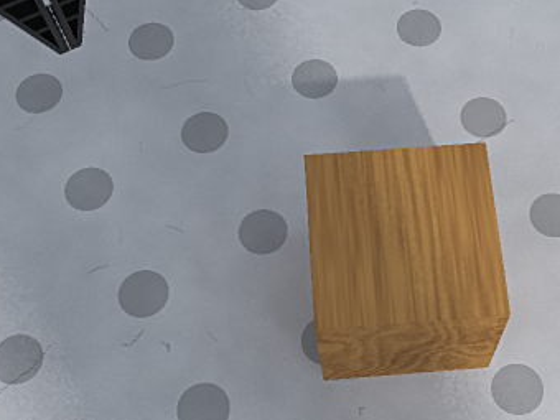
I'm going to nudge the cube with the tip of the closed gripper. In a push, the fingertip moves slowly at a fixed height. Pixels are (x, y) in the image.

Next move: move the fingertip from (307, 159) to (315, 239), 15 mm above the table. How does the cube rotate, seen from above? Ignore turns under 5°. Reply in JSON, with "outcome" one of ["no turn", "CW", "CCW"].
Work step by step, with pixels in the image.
In the image, it goes mostly down.
The center of mass is at (400, 266). Projected to the push's height, it's at (399, 282).
The push's line passes left of the center of mass.
Pushing down, left of the center of mass, turns it counterclockwise.
Answer: {"outcome": "CCW"}
